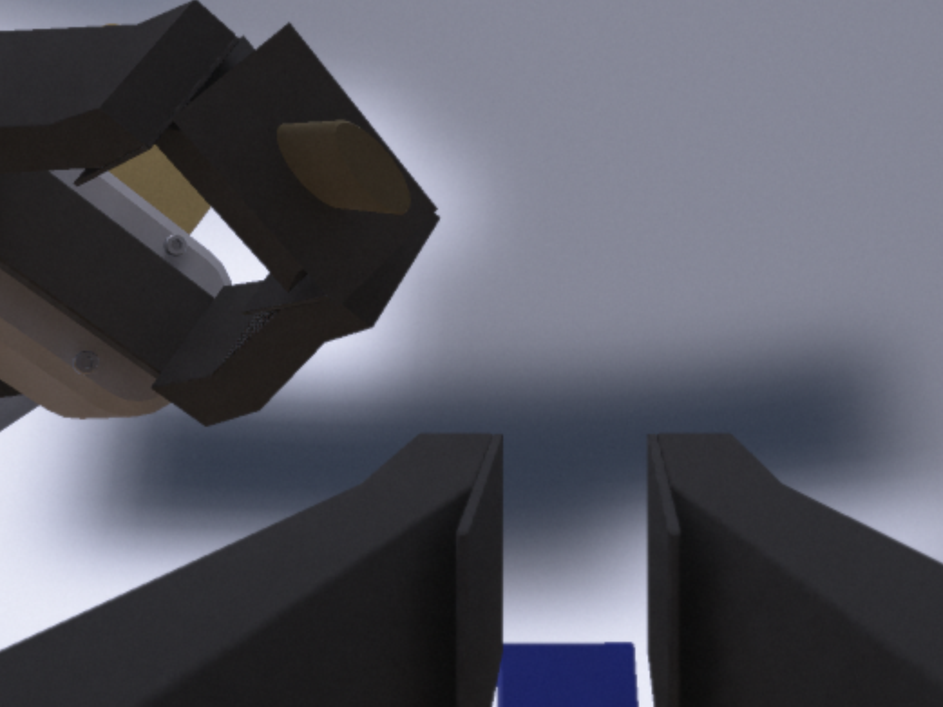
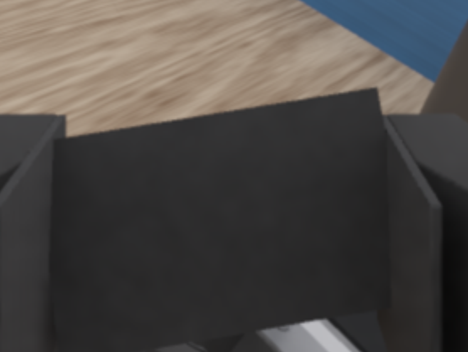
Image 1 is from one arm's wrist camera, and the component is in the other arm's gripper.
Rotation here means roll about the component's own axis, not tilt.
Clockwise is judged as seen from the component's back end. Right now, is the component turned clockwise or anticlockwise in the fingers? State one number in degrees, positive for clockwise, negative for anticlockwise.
-9
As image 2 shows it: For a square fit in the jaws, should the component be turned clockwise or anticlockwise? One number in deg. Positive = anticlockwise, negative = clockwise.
-9
